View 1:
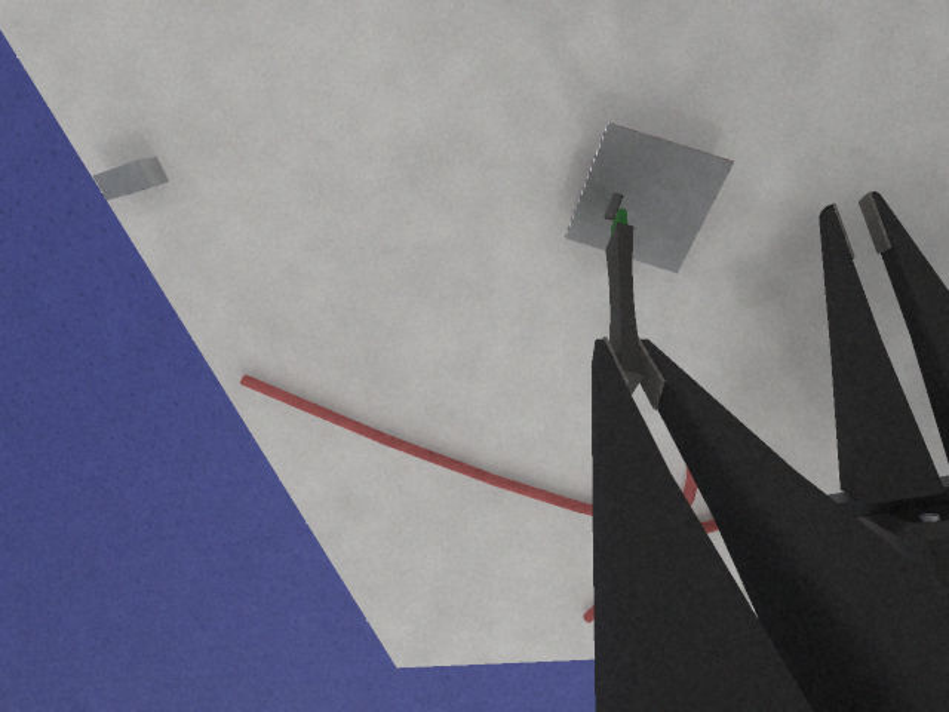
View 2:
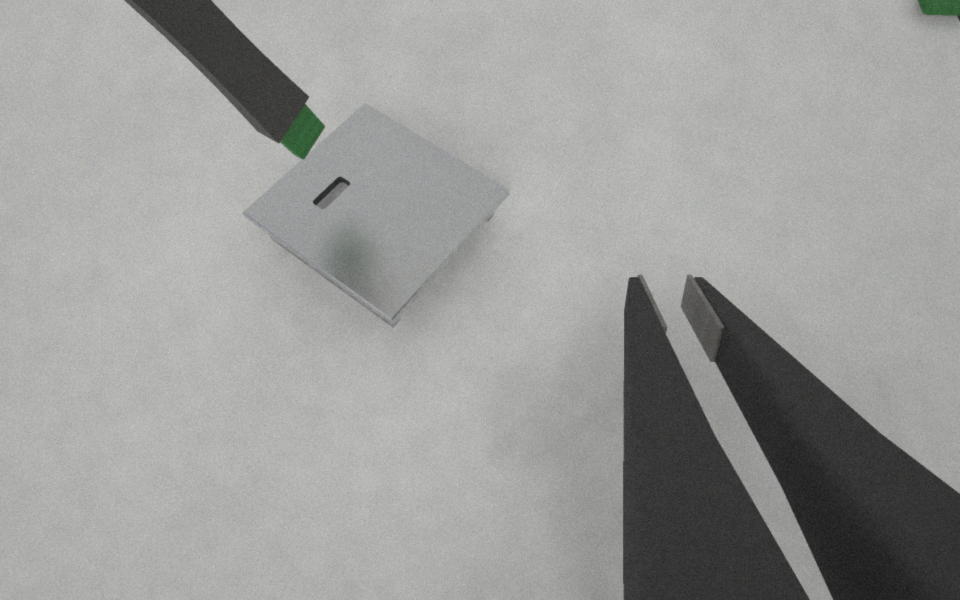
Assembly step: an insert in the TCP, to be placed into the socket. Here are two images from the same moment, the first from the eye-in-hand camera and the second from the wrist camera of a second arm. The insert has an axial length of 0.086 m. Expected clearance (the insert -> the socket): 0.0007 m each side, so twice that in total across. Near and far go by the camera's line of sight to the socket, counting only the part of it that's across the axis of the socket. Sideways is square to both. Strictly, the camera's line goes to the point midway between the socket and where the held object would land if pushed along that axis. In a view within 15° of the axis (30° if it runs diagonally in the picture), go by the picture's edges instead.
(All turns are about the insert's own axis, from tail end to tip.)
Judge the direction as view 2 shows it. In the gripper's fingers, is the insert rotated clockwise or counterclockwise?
Clockwise
